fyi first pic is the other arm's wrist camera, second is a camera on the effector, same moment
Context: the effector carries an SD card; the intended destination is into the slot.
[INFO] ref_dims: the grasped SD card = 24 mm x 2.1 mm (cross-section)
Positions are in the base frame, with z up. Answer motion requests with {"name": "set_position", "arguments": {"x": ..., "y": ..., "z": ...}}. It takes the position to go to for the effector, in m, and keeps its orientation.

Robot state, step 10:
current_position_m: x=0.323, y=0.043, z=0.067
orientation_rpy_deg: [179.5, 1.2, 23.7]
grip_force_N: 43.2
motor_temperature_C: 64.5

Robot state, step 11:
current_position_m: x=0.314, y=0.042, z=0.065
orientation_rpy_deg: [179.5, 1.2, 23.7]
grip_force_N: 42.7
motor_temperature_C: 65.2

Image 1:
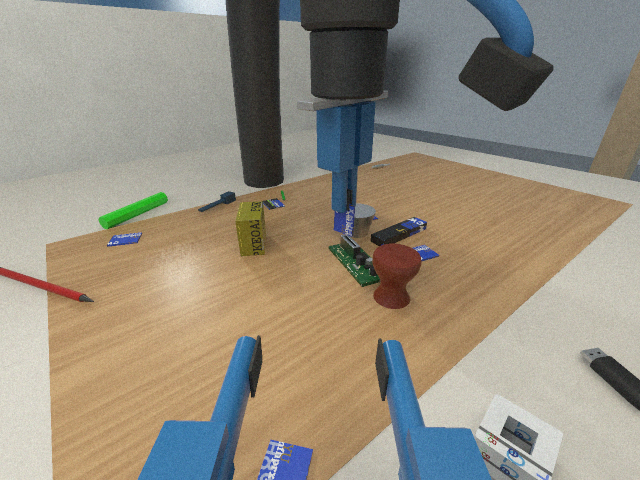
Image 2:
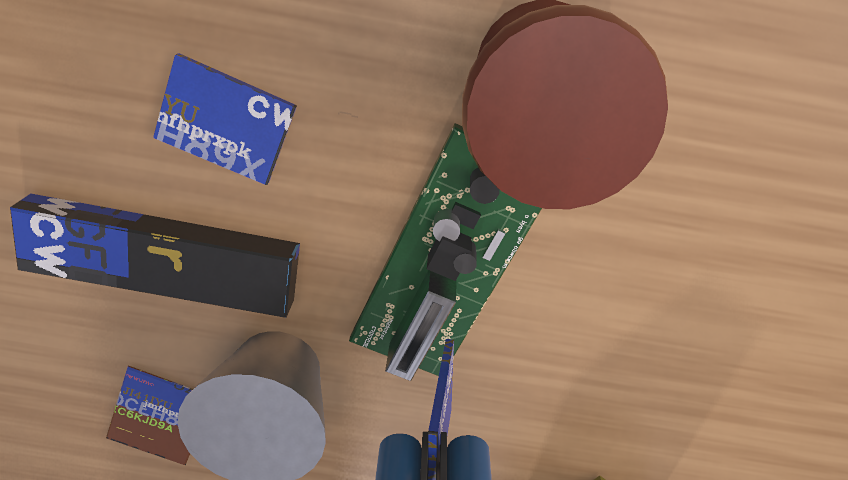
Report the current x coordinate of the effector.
0.314 m
